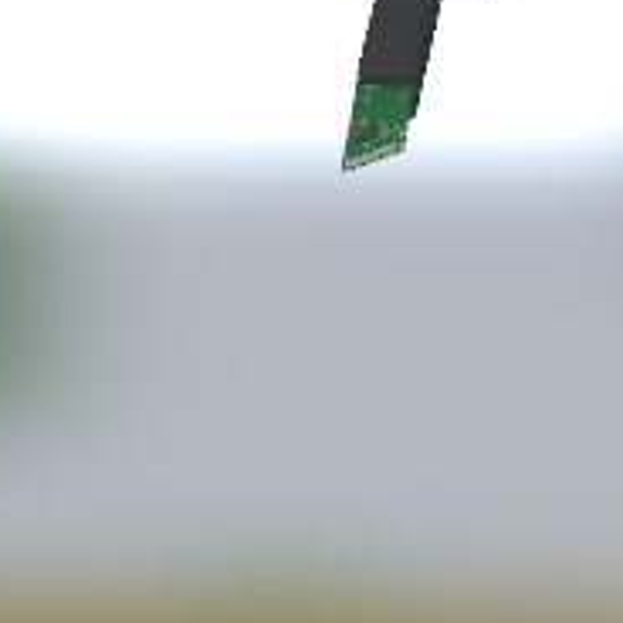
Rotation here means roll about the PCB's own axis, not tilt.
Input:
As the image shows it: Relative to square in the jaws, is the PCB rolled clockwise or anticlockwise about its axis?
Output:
Anticlockwise
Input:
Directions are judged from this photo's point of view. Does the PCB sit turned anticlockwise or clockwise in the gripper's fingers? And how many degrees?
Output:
25.1° anticlockwise
